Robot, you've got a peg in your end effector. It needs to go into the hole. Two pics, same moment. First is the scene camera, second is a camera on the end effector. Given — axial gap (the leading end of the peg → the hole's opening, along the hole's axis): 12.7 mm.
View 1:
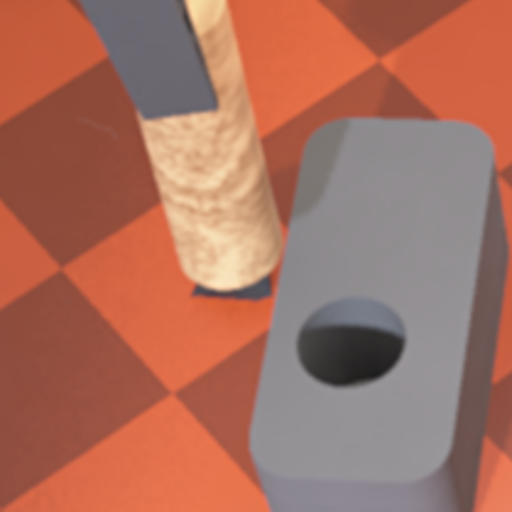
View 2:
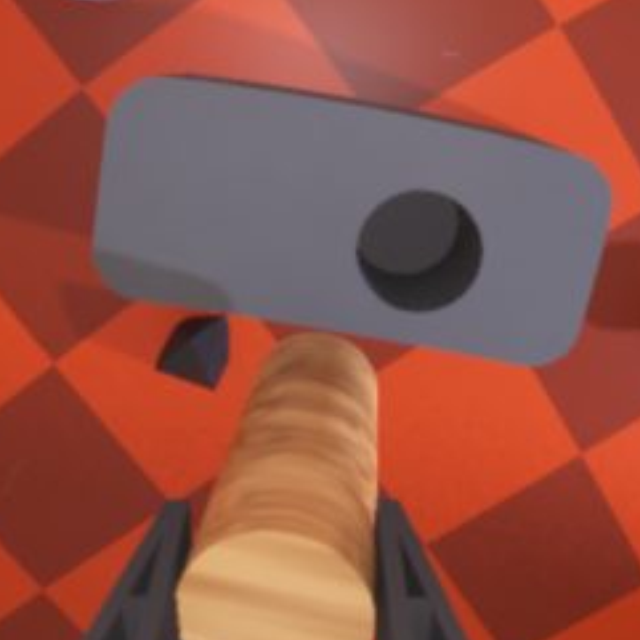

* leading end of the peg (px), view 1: (231, 248)
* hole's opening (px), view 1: (351, 341)
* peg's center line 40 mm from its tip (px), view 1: (200, 132)
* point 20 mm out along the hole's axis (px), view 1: (338, 291)
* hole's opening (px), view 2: (420, 252)
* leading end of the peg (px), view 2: (315, 391)
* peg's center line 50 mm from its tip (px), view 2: (294, 507)
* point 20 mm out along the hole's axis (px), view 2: (431, 274)
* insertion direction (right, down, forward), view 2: [0.00, -0.50, 0.87]
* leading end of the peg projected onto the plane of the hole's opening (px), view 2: (315, 370)
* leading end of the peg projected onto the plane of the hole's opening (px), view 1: (240, 280)
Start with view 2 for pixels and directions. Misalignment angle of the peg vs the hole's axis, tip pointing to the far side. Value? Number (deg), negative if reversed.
1
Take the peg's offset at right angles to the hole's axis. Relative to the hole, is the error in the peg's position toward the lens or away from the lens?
Away from the lens
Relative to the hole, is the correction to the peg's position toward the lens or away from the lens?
Toward the lens
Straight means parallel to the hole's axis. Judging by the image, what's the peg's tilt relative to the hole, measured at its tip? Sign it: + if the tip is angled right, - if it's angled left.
4°
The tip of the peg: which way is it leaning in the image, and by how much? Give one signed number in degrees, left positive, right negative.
-4°
